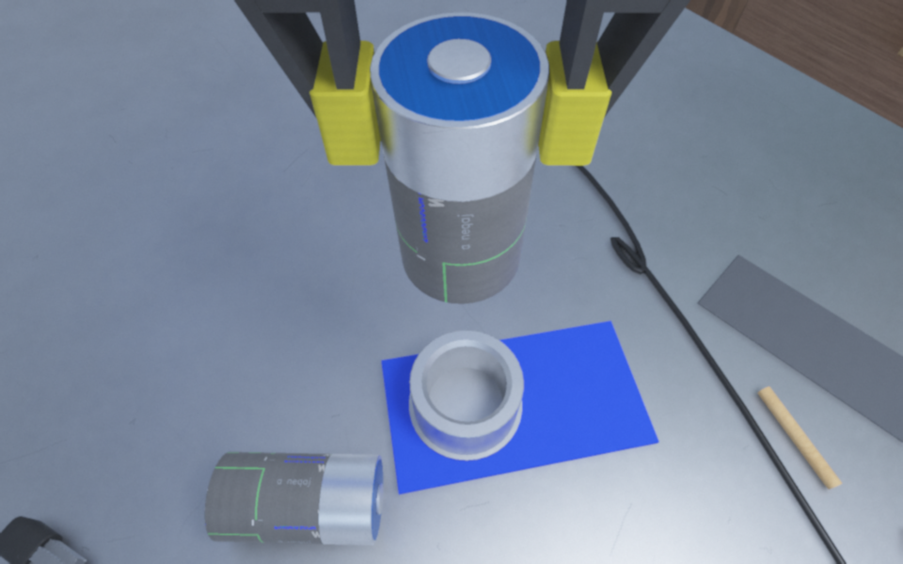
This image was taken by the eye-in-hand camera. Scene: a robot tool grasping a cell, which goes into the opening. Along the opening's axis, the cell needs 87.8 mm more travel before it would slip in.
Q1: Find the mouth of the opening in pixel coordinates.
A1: (466, 380)

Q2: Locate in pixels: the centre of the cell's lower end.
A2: (460, 253)

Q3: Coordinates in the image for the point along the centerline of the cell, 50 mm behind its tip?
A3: (459, 111)

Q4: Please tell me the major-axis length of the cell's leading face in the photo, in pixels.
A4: 118 px

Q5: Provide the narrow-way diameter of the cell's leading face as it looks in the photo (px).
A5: 97 px

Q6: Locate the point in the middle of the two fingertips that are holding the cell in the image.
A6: (459, 139)

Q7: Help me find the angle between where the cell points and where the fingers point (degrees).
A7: 2°

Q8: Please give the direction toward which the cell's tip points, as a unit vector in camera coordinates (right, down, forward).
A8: [0.02, 0.52, 0.85]

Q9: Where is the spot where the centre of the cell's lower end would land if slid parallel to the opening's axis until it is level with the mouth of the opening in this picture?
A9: (457, 377)

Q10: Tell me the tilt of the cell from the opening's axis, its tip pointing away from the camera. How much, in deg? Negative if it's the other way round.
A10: 1

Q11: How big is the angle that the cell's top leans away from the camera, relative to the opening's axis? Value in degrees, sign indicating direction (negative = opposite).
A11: -1

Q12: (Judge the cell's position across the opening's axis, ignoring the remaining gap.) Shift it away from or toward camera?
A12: Toward

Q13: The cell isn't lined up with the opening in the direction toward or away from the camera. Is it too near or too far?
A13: Too far
